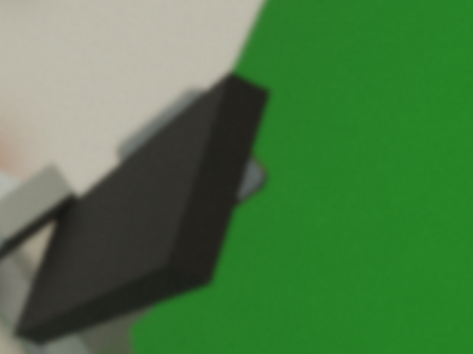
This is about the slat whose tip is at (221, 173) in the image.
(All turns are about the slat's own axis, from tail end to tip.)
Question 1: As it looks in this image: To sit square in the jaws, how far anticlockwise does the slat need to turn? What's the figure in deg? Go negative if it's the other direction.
-32

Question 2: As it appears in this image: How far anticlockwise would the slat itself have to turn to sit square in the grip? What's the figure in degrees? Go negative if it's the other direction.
-32

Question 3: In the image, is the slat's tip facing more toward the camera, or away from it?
Toward

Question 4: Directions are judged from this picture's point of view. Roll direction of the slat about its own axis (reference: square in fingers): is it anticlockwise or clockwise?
Anticlockwise
